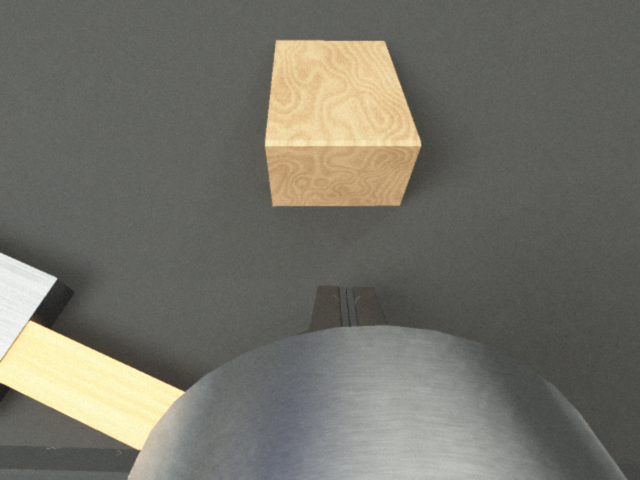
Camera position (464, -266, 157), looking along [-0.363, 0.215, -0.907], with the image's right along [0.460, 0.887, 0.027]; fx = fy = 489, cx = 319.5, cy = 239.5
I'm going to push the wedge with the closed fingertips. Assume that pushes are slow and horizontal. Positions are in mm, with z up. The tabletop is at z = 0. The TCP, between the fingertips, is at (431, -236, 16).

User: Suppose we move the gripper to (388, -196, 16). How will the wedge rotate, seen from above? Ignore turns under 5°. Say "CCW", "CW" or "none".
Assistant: CCW

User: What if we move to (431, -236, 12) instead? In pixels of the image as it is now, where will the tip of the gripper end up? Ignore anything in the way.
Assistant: (343, 310)

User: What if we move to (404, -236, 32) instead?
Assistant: (304, 210)

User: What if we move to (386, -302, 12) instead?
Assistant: (91, 278)
